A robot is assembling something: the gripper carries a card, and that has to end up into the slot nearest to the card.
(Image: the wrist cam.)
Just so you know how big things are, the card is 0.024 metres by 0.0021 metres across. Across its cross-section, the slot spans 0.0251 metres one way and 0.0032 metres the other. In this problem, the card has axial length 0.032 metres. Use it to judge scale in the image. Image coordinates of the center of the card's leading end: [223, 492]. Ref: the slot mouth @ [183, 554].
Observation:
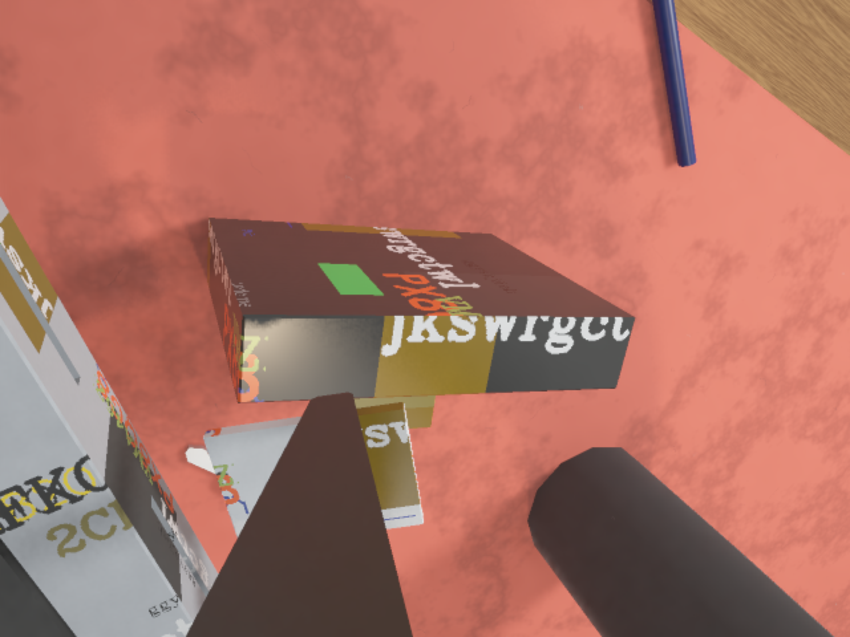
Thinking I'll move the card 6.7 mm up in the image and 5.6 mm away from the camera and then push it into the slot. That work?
No. That move goes the wrong way. Tilt the card's tail end 16° up in the image and 10° away from the camera, pivoting on its leading end. Shift the card 6.7 mm down in the image and 5.6 mm away from the camera. Then guide it straight in.
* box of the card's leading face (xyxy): [202, 430, 242, 549]
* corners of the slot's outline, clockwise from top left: [151, 494], [211, 596], [213, 608], [151, 506]
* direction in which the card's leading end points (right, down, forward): [-0.99, 0.14, 0.02]
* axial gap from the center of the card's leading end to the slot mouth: 10.6 mm
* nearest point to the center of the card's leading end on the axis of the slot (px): [242, 527]
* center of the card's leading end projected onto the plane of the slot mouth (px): [161, 519]
